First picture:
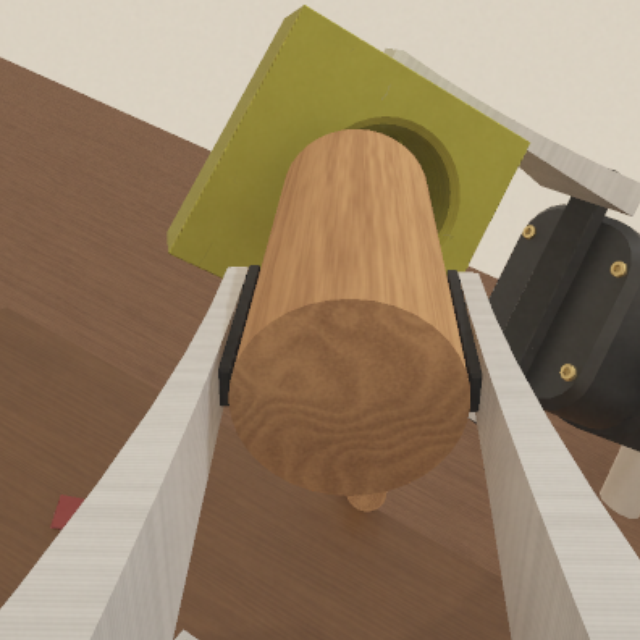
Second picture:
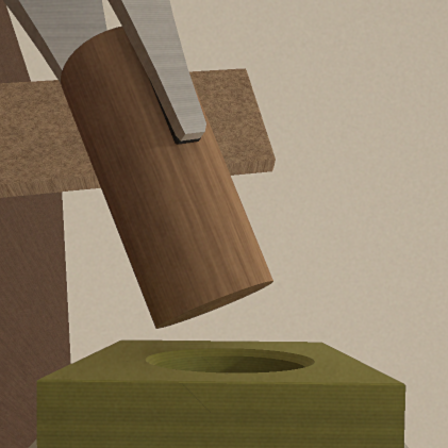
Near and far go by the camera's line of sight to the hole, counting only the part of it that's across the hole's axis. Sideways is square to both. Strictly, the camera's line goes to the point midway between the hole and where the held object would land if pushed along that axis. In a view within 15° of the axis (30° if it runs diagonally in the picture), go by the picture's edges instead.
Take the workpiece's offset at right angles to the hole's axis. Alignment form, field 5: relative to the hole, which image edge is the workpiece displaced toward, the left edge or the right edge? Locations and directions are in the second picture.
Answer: Left edge

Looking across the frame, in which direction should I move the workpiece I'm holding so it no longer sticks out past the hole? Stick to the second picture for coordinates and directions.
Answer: To the right.

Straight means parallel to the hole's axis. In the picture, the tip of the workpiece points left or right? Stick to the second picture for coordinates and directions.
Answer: right

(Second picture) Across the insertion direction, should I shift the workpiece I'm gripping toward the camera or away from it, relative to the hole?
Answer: I should shift it toward the camera.

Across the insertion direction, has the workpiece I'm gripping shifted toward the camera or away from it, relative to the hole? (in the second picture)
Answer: It has shifted away from the camera.

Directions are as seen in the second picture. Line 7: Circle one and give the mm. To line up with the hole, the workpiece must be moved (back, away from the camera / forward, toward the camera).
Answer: Forward, toward the camera, 9.9 mm

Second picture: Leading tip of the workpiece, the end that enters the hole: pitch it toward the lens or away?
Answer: Away
